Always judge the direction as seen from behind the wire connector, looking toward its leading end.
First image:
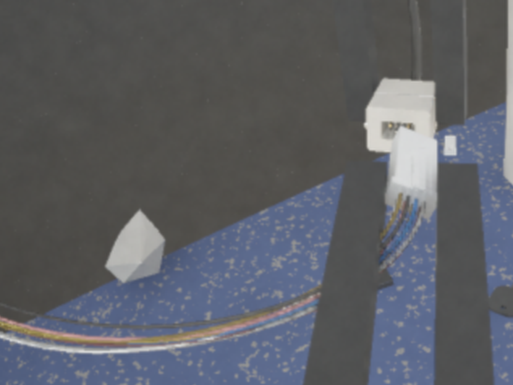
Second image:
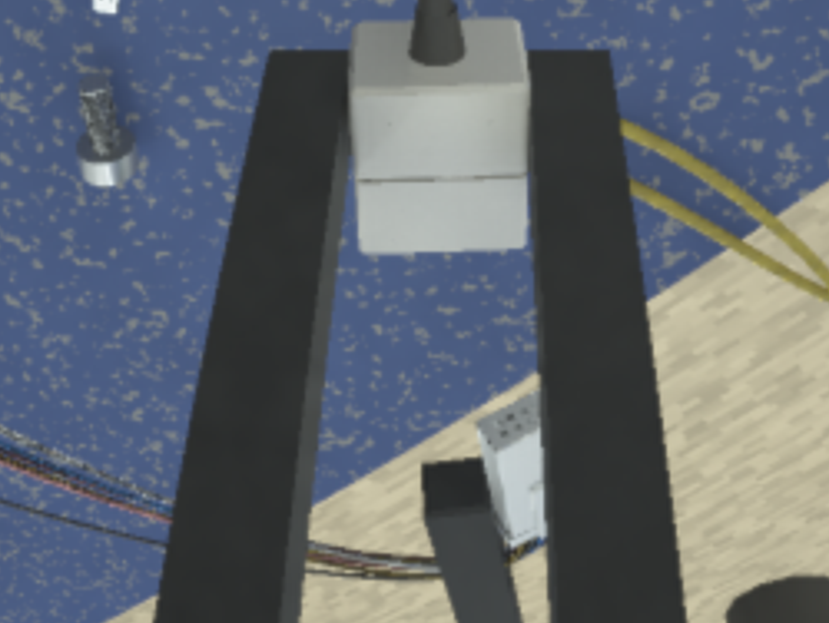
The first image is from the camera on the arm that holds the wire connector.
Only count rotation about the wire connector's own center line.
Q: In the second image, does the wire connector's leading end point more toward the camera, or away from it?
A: toward

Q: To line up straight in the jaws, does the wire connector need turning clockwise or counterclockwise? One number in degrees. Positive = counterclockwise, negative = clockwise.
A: 24
